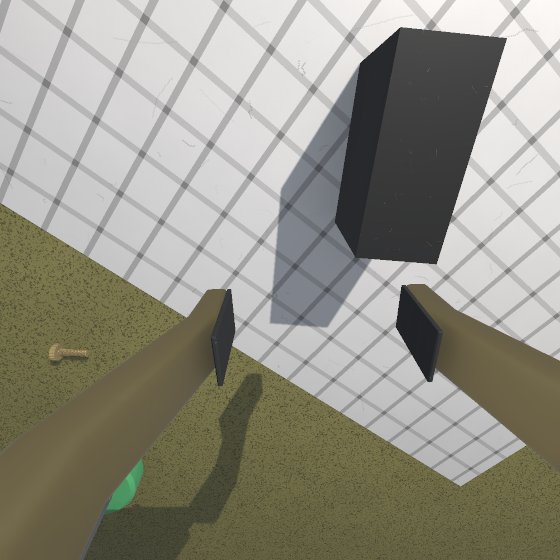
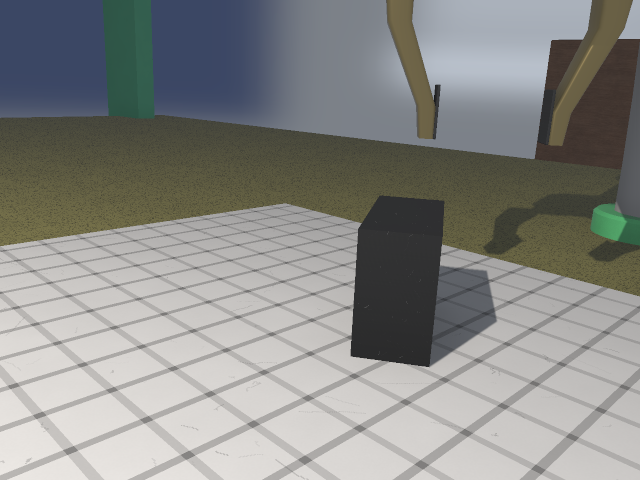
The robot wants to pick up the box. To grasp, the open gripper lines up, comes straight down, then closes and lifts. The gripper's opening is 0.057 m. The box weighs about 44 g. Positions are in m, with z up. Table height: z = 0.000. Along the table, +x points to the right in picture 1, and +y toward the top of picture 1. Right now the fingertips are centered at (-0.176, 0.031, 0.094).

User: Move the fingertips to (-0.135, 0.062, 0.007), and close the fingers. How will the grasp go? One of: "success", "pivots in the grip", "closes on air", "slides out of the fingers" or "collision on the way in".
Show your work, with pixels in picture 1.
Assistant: Open fingertips: (326, 182) and (430, 178)
Their height above the table: 0.007 m
Way in: clear.
The fingers overlap it by 0.054 m from their tips.
Width at the pads: 0.037 m
Once gripped, the pads press on it about 5° from head-on.
Weight: about 44 g
Center of mass: (395, 156), 0.014 m horizontally from the middle of where it's gripped
The pads can hold that.
Answer: success

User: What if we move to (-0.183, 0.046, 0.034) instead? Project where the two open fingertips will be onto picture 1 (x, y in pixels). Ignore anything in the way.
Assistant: (234, 223) and (349, 220)

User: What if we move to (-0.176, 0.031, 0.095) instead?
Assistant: (233, 311) and (399, 307)

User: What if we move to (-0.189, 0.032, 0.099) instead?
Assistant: (192, 313) and (364, 309)

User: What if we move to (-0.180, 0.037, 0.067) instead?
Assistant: (233, 263) and (371, 260)

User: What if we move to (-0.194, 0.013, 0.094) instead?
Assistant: (190, 351) and (343, 347)

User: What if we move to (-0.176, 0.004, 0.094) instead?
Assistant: (237, 370) and (387, 367)

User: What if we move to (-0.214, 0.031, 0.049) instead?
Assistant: (167, 262) and (286, 258)
